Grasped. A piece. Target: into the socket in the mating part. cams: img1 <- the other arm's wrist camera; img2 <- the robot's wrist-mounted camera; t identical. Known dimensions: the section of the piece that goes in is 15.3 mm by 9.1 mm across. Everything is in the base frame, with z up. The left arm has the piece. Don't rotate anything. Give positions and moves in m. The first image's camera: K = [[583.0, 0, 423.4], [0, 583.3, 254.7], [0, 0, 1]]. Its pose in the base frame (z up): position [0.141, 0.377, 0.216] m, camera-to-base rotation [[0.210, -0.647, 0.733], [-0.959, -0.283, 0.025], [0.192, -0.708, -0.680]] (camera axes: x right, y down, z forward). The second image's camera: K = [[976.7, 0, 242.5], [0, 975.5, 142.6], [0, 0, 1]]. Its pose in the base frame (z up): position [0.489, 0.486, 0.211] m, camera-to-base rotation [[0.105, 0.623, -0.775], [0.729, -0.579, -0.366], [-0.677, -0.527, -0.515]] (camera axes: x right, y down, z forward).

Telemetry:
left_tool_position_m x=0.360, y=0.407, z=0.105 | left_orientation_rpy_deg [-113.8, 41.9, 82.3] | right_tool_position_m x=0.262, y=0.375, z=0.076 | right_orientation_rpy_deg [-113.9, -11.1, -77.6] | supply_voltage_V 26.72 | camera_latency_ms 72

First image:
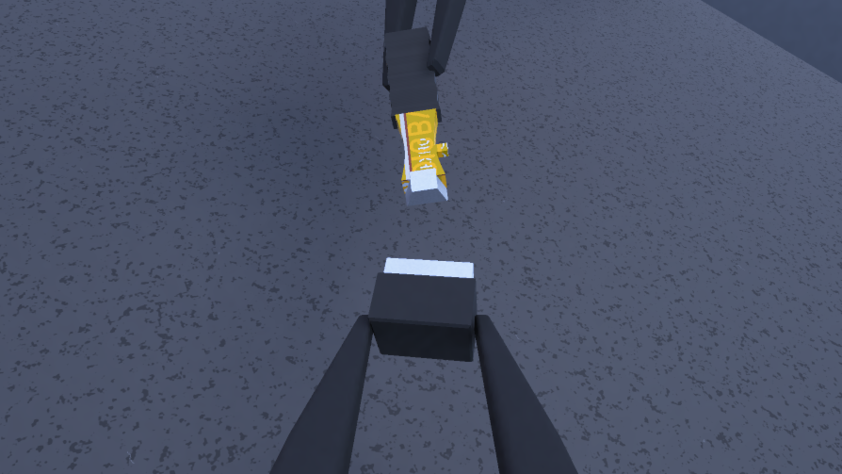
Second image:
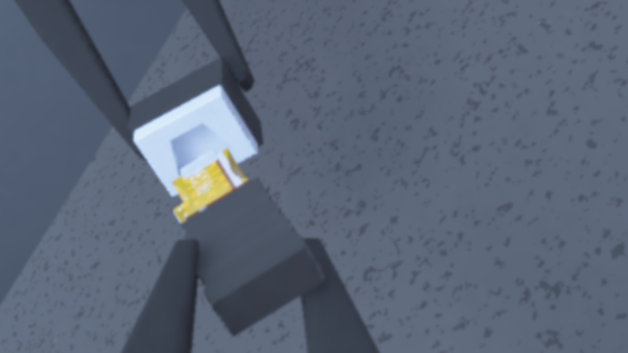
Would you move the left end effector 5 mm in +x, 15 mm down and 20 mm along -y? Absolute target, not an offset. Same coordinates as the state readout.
x=0.365, y=0.387, z=0.090
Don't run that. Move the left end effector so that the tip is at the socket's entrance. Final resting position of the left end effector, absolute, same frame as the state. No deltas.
x=0.332, y=0.397, z=0.095
